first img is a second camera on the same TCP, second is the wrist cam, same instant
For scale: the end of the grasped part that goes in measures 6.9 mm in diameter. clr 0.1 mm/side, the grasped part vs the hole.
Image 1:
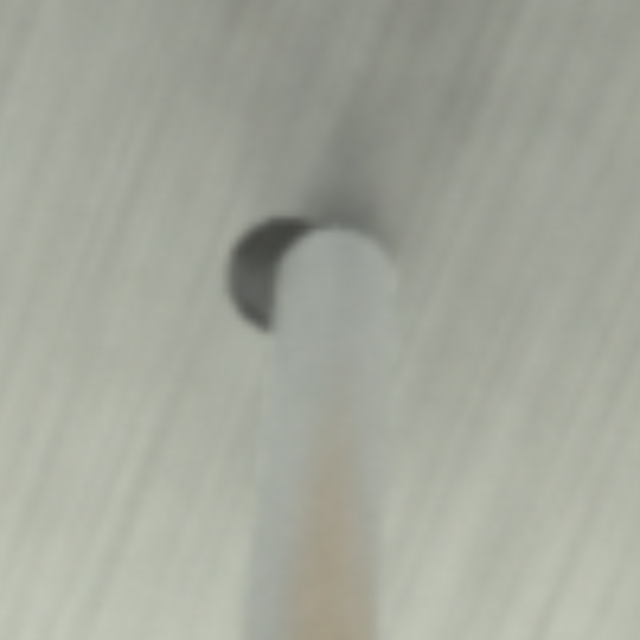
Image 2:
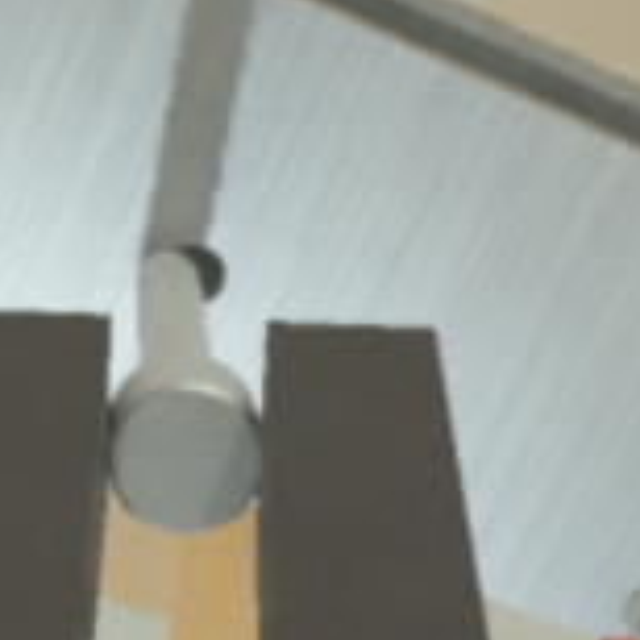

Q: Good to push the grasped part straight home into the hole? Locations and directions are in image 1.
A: No. Swing the grasped part's tail end 10° toward the camera, pivoting on its leading end. Shift the grasped part 2.9 mm left. Then guide it straight in.
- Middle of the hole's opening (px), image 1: (286, 276)
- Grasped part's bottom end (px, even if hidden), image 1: (336, 279)
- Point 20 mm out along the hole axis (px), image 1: (279, 378)
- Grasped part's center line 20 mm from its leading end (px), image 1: (324, 444)
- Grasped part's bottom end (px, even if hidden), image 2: (167, 281)
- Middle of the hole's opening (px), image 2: (194, 275)
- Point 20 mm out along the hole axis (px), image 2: (194, 347)
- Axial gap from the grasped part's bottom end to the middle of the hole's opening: 1.6 mm
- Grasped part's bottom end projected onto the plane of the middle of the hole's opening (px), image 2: (167, 276)
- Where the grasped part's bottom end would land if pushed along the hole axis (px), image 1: (336, 271)

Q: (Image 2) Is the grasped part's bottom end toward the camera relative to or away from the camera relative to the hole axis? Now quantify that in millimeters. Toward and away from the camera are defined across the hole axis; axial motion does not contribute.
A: 0.2 mm away
